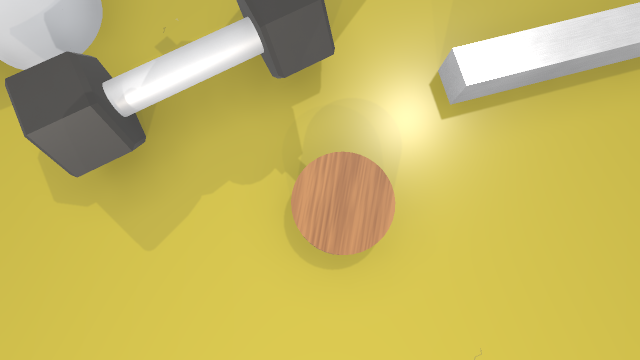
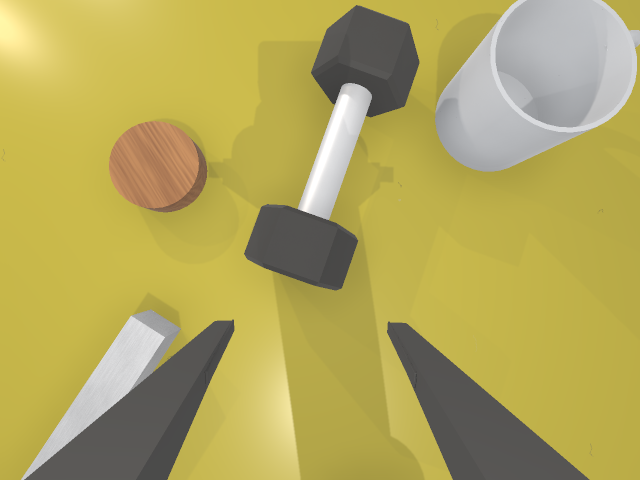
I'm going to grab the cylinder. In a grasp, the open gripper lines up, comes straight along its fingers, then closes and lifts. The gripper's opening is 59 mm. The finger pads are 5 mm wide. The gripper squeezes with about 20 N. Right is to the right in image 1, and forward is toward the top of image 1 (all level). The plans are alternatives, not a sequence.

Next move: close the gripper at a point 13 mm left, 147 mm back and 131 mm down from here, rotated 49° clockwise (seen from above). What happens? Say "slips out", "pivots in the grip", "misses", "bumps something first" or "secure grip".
slips out

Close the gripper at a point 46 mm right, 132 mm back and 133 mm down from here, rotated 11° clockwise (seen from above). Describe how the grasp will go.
It slips out as the fingers close.
